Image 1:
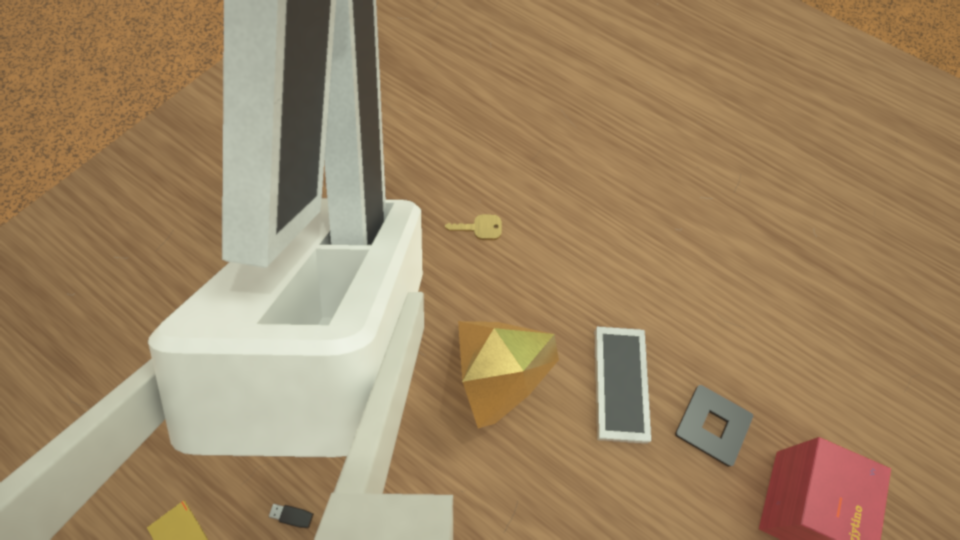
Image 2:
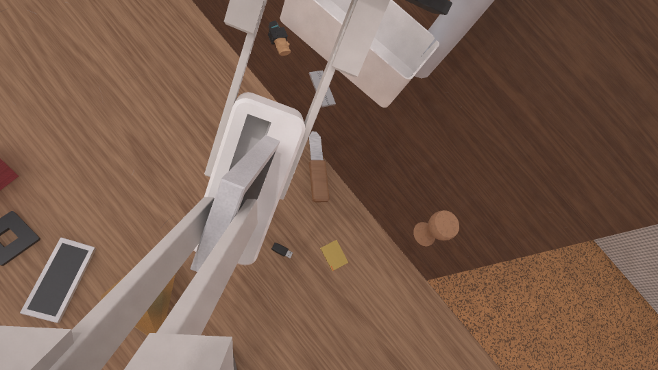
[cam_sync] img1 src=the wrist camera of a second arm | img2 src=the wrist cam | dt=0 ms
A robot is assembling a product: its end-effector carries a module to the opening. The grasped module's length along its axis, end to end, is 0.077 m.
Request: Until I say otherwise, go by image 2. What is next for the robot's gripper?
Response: Tilt the module's rear end 9.0° to the right and 2.2° away from the viewer, pivoting on its leading end. Shift the module 8 mm to the left and 4 mm toward the viewer. Then slide it straight in.
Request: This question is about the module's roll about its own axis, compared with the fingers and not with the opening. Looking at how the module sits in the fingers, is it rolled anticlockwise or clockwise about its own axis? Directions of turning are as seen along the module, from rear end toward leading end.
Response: Clockwise
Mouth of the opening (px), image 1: (321, 281)
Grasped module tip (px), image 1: (277, 234)
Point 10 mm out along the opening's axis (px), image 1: (316, 233)
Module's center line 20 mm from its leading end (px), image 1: (282, 132)
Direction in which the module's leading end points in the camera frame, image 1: [-0.18, 0.90, 0.39]
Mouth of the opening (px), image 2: (247, 153)
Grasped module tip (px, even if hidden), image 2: (261, 168)
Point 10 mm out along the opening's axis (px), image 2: (246, 159)
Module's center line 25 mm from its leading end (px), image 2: (250, 183)
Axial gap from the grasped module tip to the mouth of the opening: 9 mm
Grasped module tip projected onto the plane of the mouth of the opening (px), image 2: (262, 163)
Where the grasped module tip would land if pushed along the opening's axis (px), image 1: (282, 275)
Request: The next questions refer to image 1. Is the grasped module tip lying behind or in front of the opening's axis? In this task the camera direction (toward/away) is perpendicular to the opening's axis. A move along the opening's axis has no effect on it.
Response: Behind
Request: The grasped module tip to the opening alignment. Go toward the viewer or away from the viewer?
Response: Toward
